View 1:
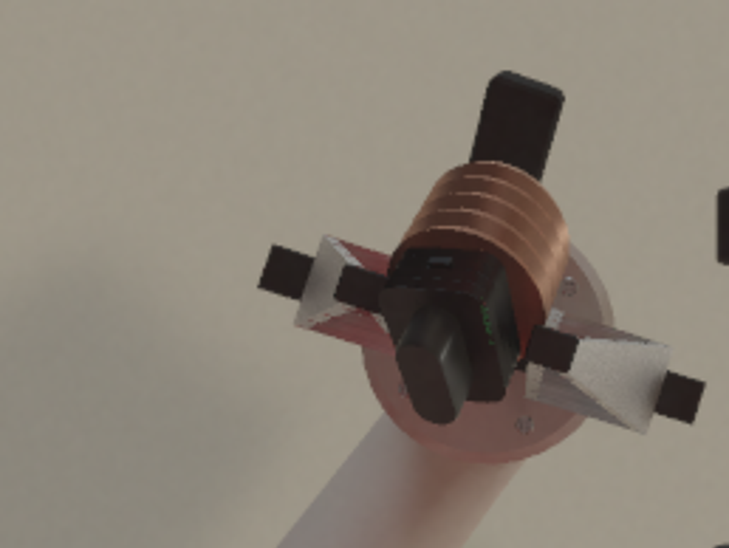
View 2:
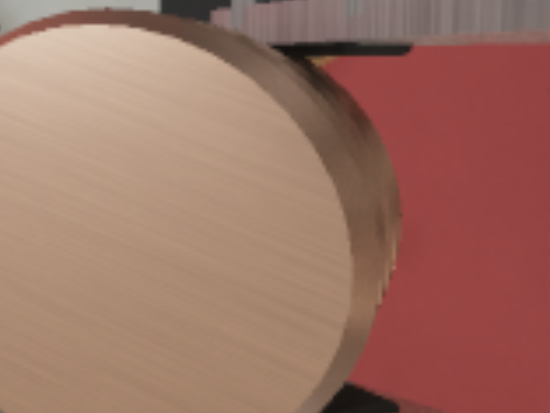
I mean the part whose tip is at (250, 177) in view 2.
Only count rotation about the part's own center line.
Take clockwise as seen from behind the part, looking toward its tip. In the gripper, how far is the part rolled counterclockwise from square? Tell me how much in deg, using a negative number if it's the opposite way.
-18.7
